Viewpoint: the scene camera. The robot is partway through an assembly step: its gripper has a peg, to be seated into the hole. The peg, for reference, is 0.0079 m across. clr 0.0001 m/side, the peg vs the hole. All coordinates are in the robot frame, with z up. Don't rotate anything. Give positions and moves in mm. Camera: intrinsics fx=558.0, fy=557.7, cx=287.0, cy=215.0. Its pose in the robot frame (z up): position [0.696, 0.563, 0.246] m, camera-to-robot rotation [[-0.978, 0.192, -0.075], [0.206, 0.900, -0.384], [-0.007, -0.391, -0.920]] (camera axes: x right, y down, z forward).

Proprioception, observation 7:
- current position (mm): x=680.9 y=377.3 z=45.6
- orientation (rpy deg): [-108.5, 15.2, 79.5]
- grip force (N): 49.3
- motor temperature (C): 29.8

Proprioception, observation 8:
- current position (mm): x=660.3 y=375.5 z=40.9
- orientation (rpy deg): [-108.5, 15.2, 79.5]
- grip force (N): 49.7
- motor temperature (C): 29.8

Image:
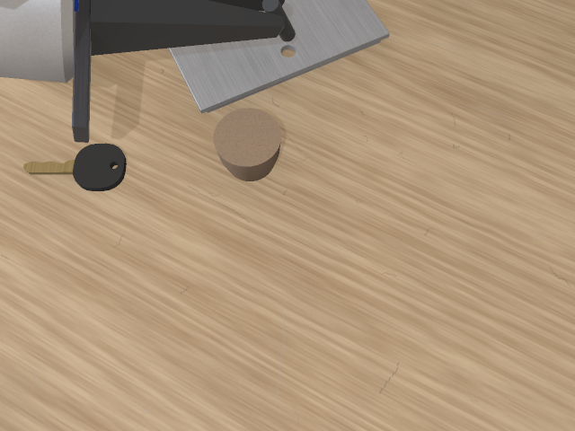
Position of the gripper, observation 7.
x=680.9 y=377.3 z=45.6
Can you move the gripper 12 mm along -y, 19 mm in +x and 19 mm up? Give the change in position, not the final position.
x=19.0 y=-12.0 z=19.0
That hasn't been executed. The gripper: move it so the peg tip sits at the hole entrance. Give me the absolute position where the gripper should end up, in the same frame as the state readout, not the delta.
x=660.2 y=375.5 z=28.1
